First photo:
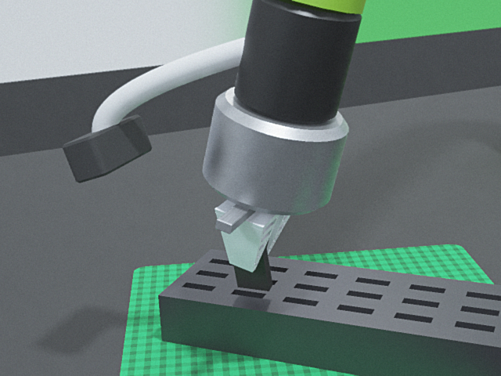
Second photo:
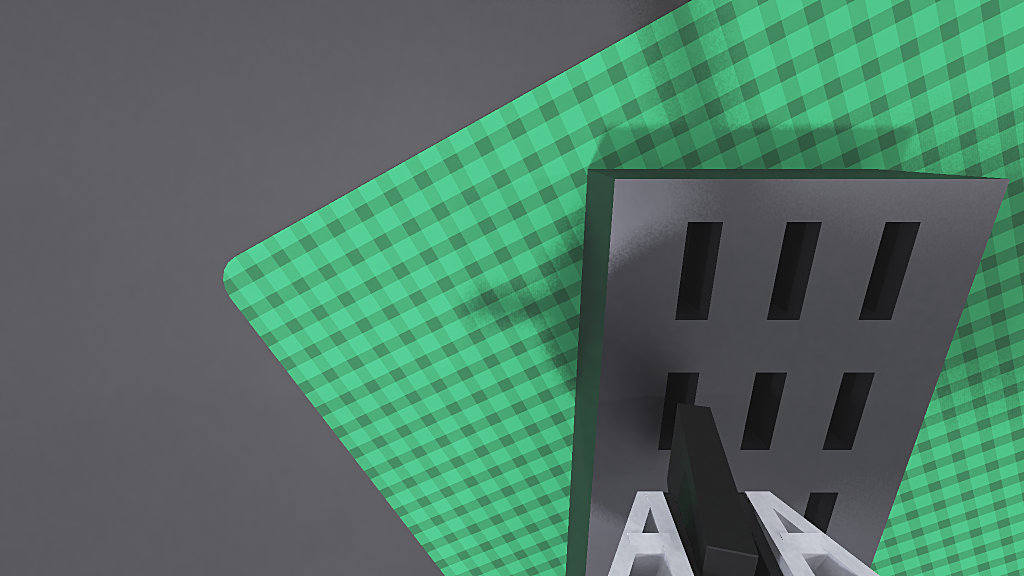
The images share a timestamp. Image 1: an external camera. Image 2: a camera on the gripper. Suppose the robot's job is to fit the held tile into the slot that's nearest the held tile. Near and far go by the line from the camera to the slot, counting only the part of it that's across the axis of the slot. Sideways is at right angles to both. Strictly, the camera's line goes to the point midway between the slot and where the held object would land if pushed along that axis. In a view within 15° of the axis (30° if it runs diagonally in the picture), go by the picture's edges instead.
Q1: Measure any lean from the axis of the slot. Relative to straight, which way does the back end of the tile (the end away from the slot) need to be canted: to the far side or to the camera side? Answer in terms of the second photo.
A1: Far side
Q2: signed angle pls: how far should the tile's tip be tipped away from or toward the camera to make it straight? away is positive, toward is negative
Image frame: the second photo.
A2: -8°
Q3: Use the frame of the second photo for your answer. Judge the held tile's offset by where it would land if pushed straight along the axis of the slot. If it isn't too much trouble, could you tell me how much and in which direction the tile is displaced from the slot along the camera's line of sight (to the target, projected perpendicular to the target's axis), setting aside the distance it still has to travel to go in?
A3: 4 mm away from the camera
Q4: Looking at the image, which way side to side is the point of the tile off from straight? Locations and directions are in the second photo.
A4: Right
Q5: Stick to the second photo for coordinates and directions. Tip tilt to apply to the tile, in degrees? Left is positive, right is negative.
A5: +11°
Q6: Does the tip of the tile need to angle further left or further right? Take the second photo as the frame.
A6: Further left
